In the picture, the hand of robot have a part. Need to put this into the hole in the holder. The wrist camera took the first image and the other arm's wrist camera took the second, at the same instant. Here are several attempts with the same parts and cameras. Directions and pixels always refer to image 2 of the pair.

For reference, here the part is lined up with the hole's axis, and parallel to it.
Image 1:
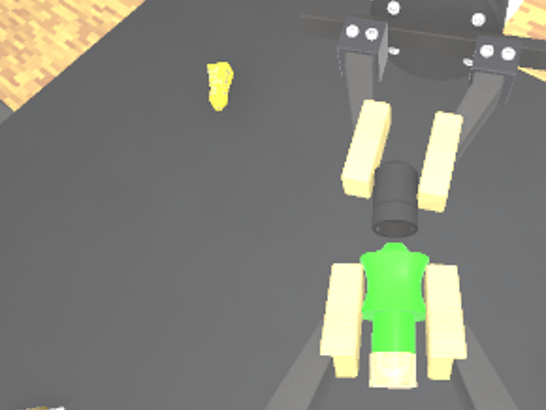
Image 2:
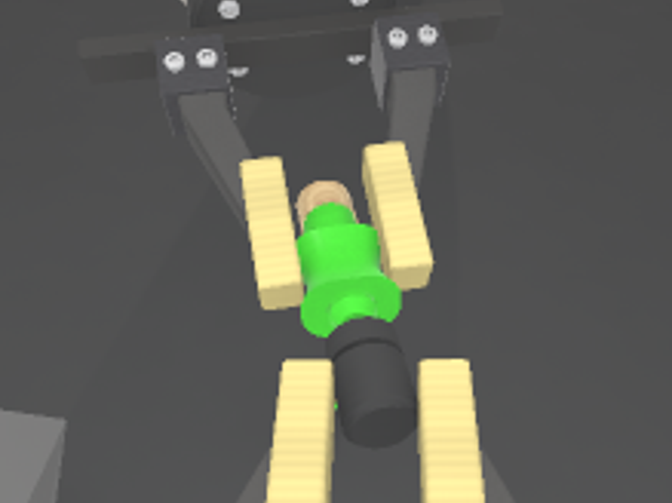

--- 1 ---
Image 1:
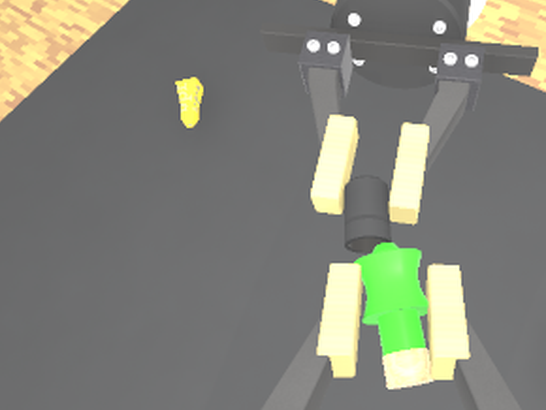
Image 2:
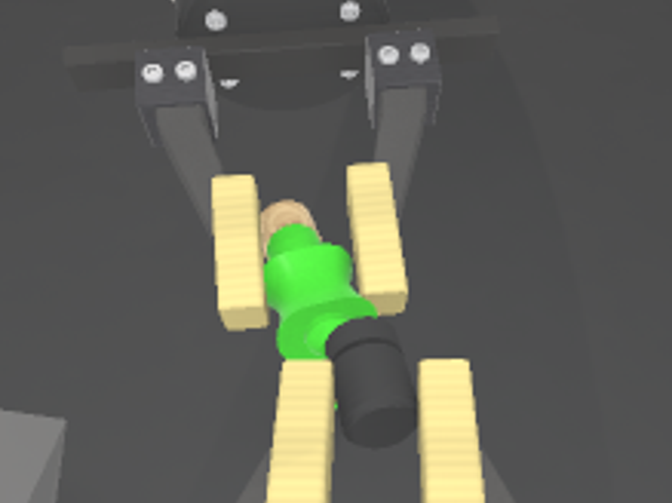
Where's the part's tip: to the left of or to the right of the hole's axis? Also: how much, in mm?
6 mm left

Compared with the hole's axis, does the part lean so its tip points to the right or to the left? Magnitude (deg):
7 deg right

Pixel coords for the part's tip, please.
[335, 347]

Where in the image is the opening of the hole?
[361, 343]

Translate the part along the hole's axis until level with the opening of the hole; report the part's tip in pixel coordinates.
[335, 349]

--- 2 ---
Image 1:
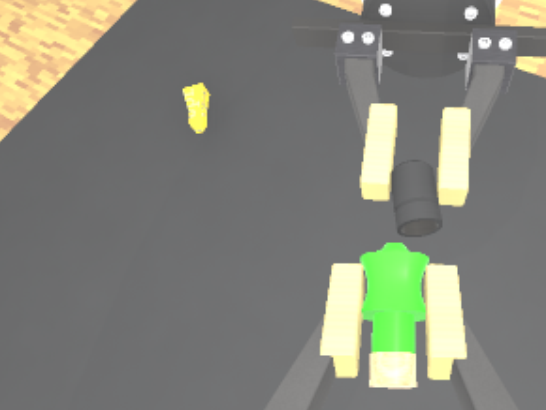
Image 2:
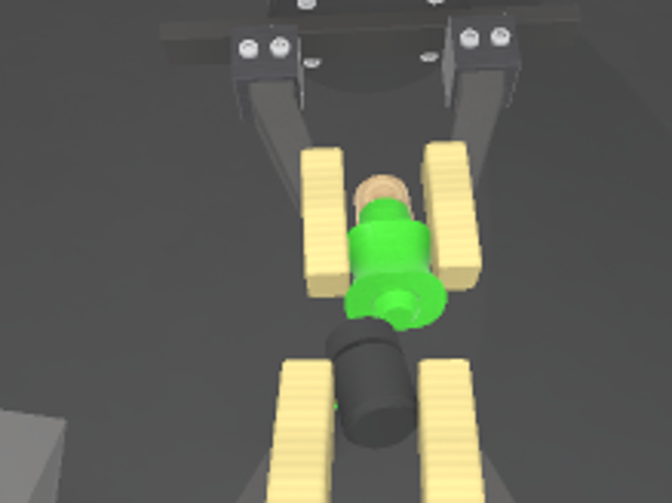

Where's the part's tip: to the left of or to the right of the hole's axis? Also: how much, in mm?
10 mm right

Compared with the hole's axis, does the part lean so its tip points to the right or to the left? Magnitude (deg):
7 deg left

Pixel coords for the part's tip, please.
[397, 318]

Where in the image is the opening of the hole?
[361, 343]

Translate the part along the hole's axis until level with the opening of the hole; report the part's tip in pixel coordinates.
[403, 336]

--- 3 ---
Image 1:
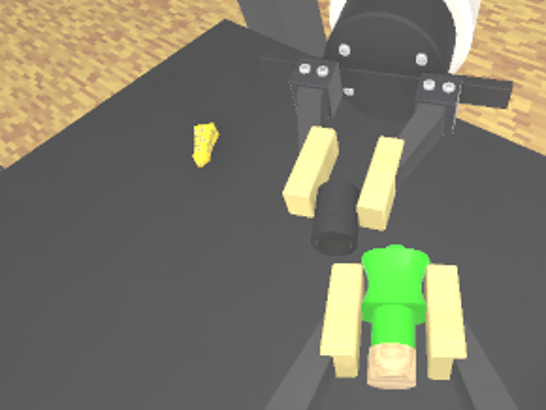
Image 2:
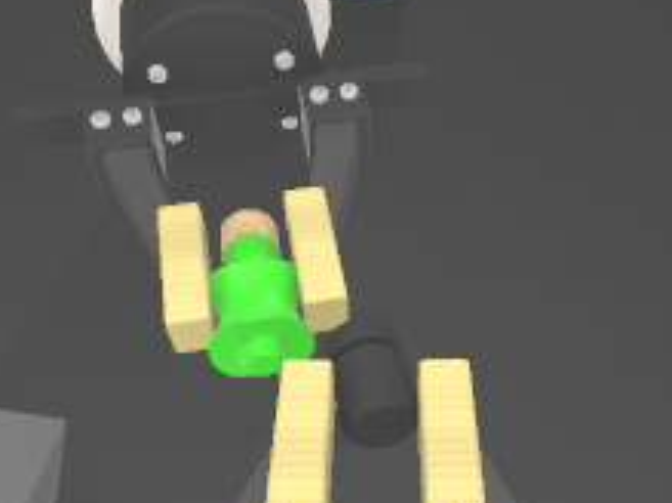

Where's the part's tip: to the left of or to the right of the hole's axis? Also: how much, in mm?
22 mm left

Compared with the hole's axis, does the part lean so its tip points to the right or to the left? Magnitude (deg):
1 deg left

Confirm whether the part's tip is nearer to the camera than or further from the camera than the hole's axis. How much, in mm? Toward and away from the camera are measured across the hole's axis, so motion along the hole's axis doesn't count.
1 mm further

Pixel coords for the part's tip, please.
[264, 366]

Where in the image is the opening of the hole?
[361, 343]

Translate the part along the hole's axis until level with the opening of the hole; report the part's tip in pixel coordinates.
[264, 366]

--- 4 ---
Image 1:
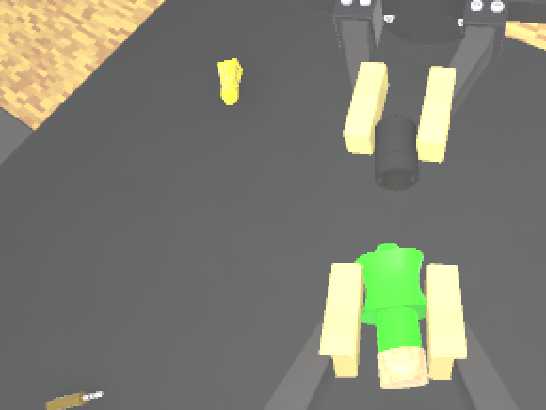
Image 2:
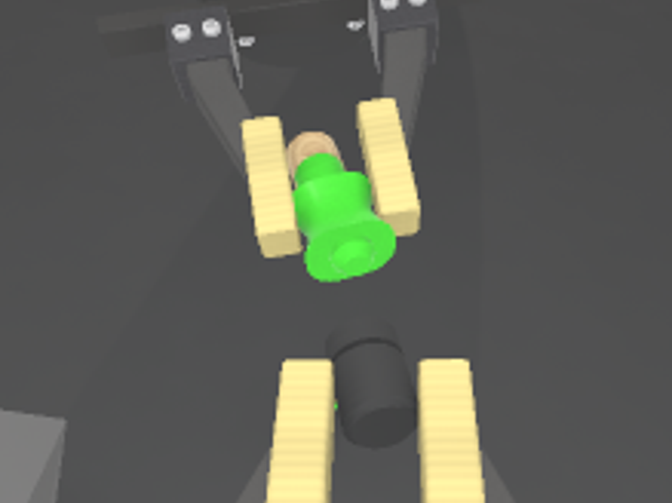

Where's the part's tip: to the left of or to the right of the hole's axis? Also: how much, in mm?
4 mm right

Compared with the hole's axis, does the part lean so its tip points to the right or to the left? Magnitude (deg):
5 deg right

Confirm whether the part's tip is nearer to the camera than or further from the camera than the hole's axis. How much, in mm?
1 mm further

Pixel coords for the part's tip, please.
[357, 266]

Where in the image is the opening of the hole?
[361, 343]

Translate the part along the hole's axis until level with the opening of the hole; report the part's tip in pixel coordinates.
[379, 342]

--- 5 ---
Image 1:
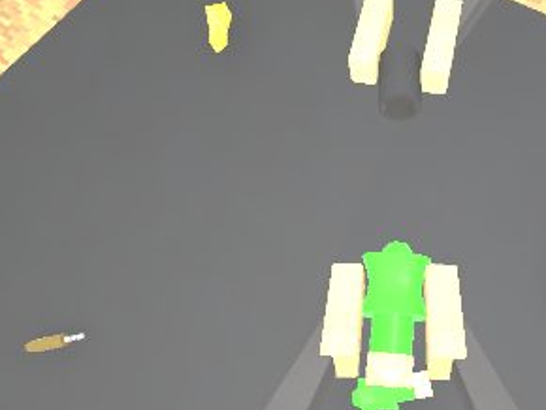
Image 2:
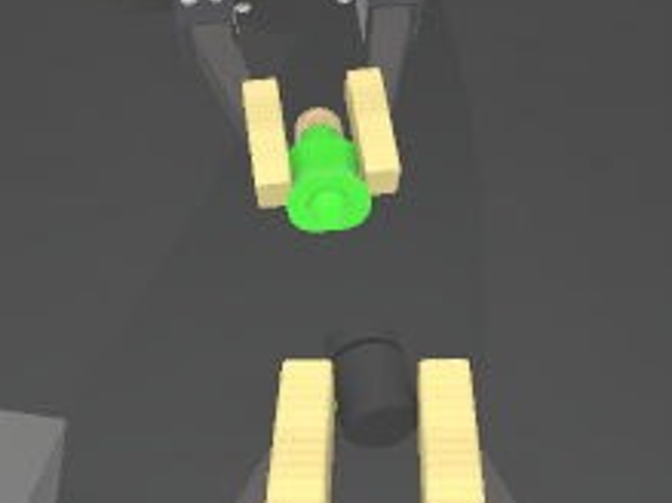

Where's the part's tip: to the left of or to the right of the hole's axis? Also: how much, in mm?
1 mm right

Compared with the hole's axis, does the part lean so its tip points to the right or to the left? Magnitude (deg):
4 deg left

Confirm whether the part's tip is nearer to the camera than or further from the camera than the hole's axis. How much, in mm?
4 mm further

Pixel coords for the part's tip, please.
[330, 215]

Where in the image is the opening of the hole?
[361, 343]

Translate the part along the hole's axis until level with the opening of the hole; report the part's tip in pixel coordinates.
[368, 354]
